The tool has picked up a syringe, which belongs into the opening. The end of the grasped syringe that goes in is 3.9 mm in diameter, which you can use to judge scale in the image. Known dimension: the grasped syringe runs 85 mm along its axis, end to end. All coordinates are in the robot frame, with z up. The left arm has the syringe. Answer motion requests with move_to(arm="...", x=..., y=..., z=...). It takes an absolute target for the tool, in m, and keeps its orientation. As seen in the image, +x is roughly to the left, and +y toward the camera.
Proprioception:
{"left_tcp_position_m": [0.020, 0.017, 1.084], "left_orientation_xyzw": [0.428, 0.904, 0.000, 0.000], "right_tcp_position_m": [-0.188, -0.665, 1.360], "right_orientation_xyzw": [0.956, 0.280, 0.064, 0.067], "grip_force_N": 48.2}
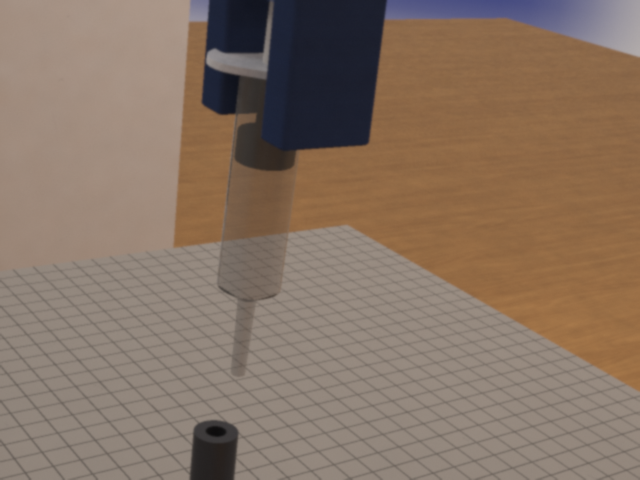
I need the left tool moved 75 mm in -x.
move_to(arm="left", x=-0.055, y=0.017, z=1.084)

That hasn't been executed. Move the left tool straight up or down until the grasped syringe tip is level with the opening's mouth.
move_to(arm="left", x=0.020, y=0.017, z=1.067)
